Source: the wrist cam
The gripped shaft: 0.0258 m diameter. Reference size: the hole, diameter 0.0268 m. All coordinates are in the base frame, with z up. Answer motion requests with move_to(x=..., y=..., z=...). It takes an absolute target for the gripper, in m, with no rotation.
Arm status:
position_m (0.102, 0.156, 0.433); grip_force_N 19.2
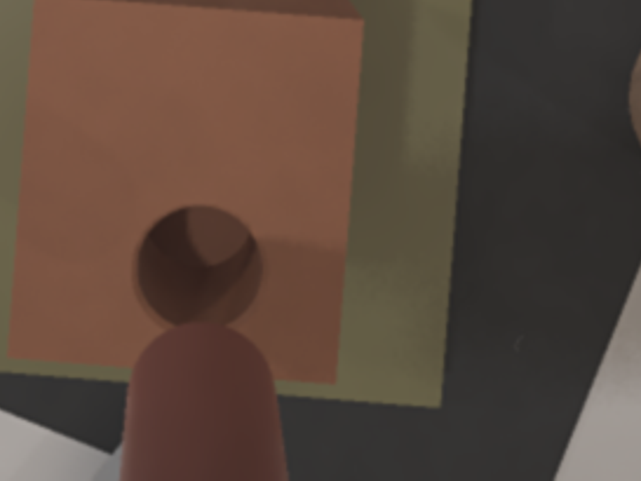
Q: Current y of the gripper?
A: 0.156
